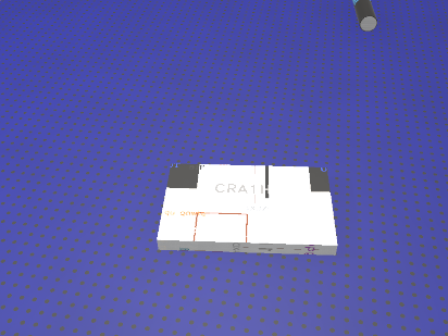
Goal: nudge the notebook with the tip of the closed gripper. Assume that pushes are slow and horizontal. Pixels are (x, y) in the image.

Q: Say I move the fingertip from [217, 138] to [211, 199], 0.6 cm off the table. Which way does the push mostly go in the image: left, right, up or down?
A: down

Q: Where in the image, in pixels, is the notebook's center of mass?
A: [247, 206]

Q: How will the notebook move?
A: It slides, and turns counterclockwise by about 25° (seen from above).
